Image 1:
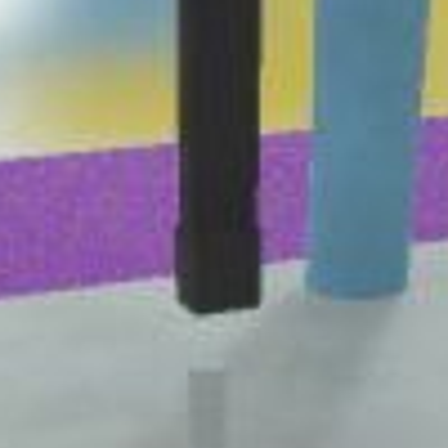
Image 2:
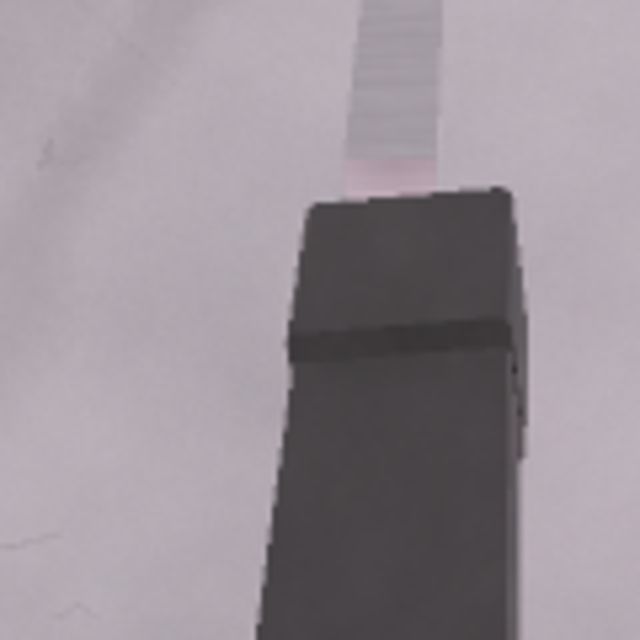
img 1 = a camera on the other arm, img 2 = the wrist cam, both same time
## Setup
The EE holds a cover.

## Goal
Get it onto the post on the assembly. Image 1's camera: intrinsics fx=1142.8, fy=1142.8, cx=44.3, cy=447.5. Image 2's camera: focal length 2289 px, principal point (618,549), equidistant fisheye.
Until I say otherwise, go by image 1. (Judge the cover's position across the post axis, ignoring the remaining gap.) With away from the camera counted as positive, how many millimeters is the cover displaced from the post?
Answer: 1.1 mm

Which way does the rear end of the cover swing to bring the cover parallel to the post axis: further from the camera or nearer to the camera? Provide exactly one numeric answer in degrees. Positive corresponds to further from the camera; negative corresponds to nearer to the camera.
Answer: 1

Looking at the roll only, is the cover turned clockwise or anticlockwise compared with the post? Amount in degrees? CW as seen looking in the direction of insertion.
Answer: 4° anticlockwise
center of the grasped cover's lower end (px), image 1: (217,304)
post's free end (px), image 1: (207,366)
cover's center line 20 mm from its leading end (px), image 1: (218,168)
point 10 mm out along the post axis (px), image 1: (208,302)
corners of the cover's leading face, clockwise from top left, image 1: (174,301), (239,292), (262,308), (195,317)
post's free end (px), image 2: (391,183)
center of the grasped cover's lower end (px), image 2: (418,262)
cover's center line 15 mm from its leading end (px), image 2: (404,441)
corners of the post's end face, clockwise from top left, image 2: (343,160), (437,157), (439,205), (346,209)
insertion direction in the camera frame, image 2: [-0.05, -0.63, 0.77]
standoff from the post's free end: 9.3 mm
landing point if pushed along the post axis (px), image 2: (422,171)
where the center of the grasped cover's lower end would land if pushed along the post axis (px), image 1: (216,363)
